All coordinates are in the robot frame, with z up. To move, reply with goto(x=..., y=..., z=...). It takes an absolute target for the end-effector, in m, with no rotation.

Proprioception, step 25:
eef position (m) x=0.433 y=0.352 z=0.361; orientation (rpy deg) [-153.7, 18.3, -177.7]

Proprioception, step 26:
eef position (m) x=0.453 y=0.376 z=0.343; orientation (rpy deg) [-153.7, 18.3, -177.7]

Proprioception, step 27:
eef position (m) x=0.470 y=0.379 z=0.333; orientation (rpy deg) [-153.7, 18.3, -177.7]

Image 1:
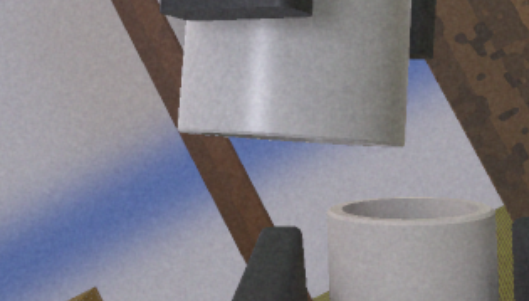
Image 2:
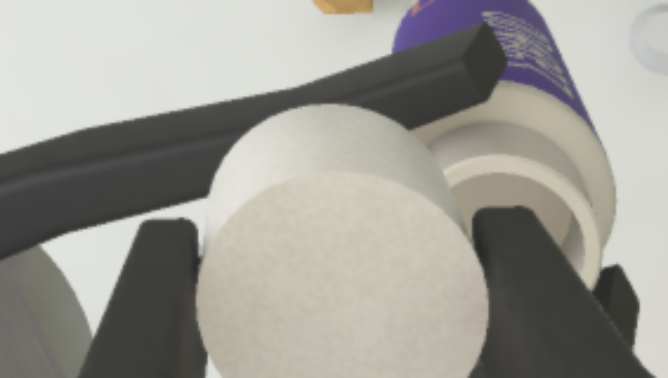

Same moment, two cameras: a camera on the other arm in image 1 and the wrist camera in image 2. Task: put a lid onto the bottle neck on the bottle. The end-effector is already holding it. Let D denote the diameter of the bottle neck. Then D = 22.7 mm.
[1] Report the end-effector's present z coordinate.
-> 0.333
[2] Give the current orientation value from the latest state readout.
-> [-153.7, 18.3, -177.7]
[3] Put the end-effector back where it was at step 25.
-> goto(x=0.433, y=0.352, z=0.361)
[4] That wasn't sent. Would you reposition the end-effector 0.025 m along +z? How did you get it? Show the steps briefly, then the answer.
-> Now at x=0.470 y=0.379 z=0.333
Move by x=0.000 y=0.000 z=0.025
x: 0.470 + 0.000 = 0.470
y: 0.379 + 0.000 = 0.379
z: 0.333 + 0.025 = 0.358
So: goto(x=0.470, y=0.379, z=0.358)
